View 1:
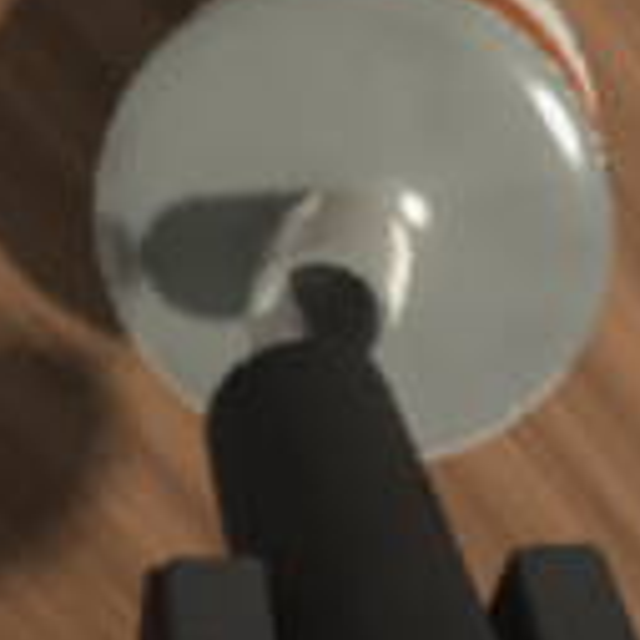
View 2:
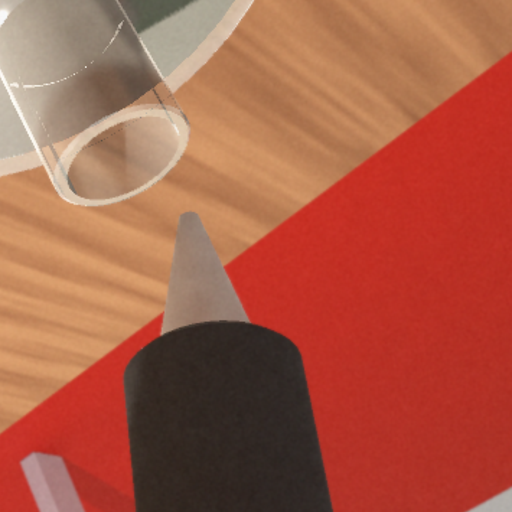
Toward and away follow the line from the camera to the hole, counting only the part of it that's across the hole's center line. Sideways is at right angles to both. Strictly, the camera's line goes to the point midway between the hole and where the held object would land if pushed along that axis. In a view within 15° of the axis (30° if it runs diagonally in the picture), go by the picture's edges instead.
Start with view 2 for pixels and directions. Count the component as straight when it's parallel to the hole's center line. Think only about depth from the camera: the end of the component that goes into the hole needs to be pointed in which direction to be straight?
Toward the camera
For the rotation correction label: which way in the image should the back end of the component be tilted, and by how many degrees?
Right, 16°
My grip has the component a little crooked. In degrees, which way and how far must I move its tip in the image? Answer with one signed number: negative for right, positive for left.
16°
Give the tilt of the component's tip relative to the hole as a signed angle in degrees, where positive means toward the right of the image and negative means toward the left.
+16°
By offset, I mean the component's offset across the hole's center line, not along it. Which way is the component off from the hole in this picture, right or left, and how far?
Right, 3 mm
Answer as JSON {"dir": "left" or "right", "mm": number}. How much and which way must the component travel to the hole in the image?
{"dir": "left", "mm": 3}
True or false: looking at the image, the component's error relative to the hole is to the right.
True
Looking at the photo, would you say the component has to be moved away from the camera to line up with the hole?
No
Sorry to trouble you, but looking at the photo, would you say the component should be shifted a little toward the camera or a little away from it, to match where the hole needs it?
toward
